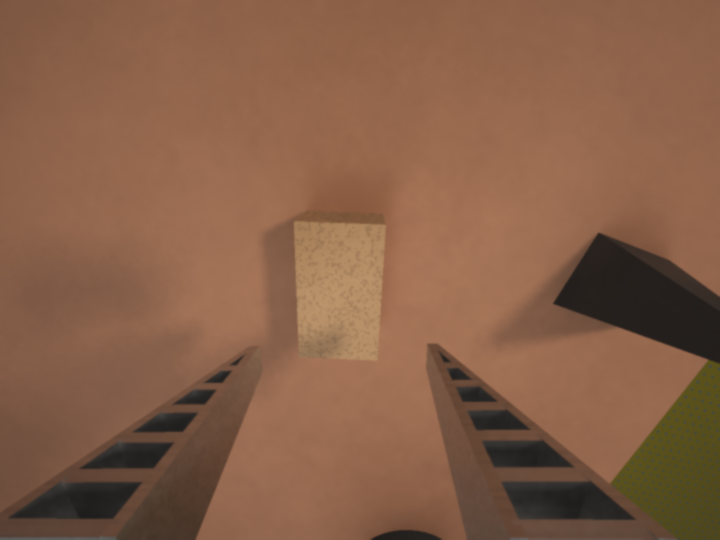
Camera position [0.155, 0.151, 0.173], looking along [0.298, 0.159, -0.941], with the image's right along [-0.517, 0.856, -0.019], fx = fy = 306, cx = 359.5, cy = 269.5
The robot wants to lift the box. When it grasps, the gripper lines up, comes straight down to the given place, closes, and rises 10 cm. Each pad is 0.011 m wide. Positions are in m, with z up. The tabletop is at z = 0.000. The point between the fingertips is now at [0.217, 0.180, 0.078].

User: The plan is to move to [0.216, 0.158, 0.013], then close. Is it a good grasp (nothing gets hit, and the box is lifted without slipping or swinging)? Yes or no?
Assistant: No
